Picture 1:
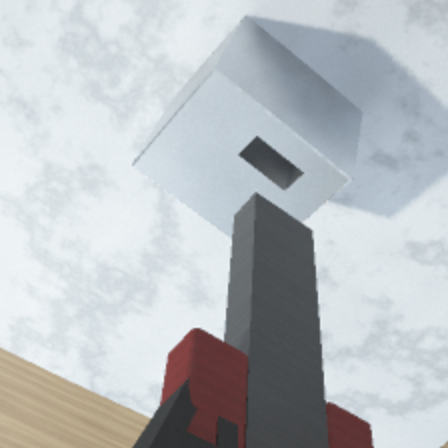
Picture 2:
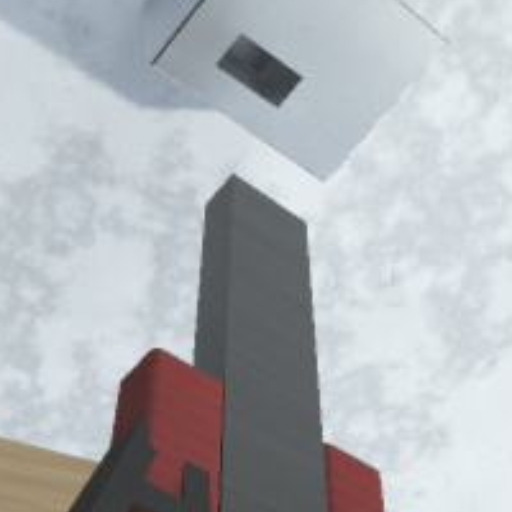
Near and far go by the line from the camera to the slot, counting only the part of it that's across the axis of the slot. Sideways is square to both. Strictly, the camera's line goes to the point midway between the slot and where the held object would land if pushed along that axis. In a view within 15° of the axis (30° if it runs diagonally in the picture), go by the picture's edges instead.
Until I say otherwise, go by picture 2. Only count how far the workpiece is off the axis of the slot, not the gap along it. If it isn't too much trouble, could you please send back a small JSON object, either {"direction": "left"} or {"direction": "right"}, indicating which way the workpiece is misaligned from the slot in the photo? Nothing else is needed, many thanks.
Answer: {"direction": "left"}
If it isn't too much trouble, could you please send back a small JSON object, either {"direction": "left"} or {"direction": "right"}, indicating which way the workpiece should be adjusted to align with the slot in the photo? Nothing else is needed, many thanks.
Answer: {"direction": "right"}
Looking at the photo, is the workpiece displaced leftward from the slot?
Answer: Yes
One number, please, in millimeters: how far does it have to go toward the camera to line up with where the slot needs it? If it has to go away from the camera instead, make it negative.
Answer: +7 mm
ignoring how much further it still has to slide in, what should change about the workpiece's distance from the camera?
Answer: make it closer
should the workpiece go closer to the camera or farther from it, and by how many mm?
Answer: closer to the camera, 7 mm
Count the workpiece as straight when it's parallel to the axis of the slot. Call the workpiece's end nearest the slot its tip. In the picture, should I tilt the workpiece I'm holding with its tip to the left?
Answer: Yes
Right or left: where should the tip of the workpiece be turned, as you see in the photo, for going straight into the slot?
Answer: left
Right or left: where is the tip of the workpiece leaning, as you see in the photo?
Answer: right
